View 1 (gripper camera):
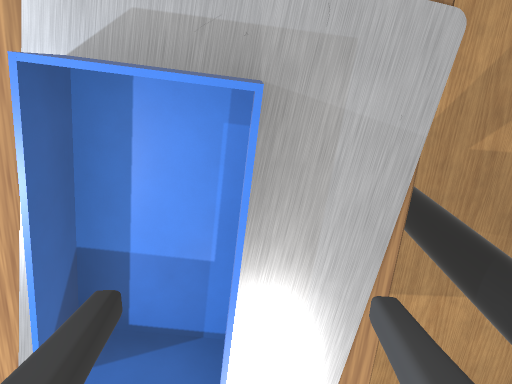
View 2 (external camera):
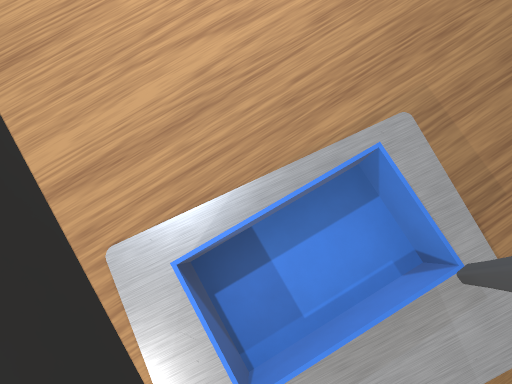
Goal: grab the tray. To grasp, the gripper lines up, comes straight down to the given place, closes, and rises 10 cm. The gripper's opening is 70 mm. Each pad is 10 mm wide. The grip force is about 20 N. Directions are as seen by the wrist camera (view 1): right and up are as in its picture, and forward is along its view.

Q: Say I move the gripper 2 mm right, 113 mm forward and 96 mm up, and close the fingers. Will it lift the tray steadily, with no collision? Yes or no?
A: No

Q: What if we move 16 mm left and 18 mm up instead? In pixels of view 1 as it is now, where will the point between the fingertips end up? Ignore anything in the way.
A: (191, 241)

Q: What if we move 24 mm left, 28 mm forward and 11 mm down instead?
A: (181, 311)
